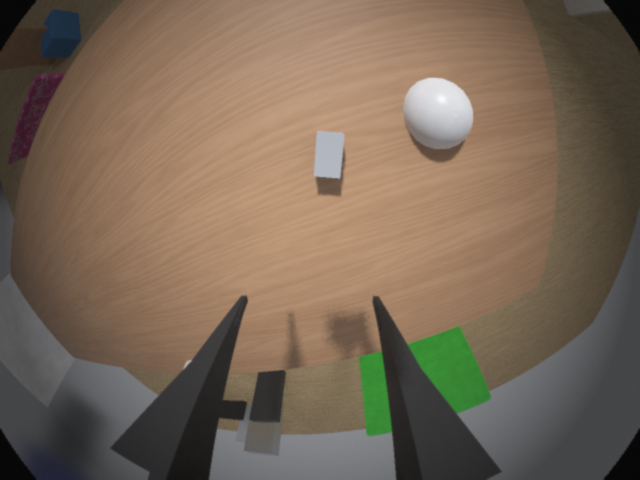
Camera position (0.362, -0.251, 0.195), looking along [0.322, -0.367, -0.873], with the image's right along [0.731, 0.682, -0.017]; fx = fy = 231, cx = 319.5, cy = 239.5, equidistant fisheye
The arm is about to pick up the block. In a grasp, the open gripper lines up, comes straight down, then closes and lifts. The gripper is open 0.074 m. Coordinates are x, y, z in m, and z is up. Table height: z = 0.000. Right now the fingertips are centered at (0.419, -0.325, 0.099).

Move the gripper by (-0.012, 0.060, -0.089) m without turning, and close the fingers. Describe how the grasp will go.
It slips out as the fingers close.
